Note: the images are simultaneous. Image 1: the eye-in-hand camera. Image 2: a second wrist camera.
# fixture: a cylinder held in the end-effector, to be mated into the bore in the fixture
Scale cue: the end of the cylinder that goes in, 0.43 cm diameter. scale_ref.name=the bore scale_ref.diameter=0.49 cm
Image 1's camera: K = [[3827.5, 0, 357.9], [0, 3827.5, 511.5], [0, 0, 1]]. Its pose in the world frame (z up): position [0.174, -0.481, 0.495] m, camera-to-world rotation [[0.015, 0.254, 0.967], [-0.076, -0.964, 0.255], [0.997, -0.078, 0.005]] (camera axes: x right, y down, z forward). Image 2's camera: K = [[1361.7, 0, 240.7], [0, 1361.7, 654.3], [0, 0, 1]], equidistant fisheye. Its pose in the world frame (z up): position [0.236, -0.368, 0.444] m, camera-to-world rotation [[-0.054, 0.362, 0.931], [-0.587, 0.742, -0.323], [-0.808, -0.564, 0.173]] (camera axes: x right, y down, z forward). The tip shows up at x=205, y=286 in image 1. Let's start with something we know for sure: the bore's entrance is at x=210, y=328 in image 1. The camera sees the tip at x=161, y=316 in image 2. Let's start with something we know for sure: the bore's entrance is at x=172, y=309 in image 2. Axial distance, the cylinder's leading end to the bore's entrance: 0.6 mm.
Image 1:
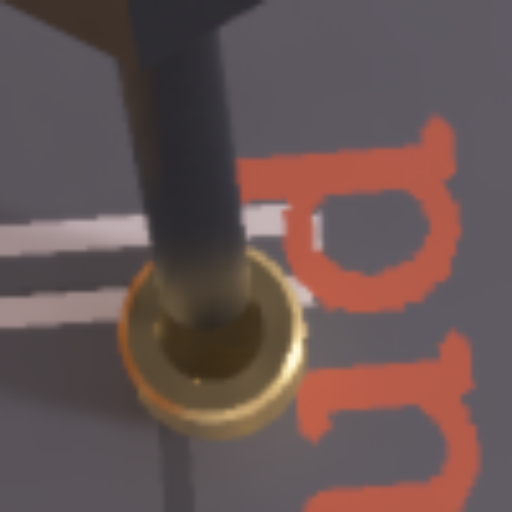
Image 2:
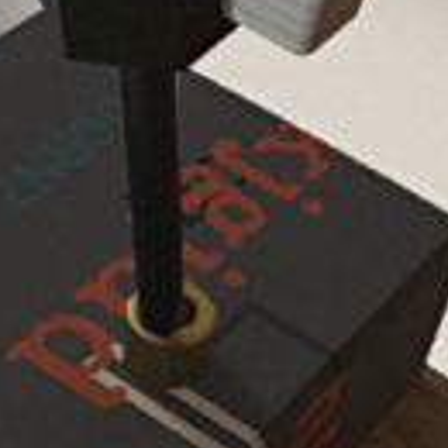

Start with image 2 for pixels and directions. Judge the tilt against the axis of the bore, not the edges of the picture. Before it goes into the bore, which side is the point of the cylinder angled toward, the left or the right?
It's angled toward the right.
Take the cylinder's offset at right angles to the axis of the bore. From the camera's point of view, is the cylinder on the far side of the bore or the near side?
The near side
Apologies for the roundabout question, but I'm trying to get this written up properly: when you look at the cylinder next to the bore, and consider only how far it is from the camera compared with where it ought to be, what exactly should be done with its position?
Move it farther from the camera
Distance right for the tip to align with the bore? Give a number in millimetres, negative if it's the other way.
+0.9
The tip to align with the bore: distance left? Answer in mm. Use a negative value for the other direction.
-0.9
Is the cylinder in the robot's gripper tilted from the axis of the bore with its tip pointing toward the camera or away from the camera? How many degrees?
away, 10.1 degrees
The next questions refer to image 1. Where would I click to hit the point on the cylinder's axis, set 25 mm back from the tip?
x=169, y=57
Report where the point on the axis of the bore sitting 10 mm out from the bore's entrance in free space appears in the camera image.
x=201, y=293
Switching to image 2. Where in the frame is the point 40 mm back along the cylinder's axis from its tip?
x=145, y=6
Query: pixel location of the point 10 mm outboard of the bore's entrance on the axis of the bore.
x=184, y=234
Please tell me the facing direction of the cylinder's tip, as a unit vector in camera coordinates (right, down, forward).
[-0.02, 0.32, 0.95]
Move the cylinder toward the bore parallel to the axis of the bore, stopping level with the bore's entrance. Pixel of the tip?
x=161, y=321
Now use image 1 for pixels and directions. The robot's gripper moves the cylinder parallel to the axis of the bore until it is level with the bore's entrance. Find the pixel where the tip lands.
x=205, y=288
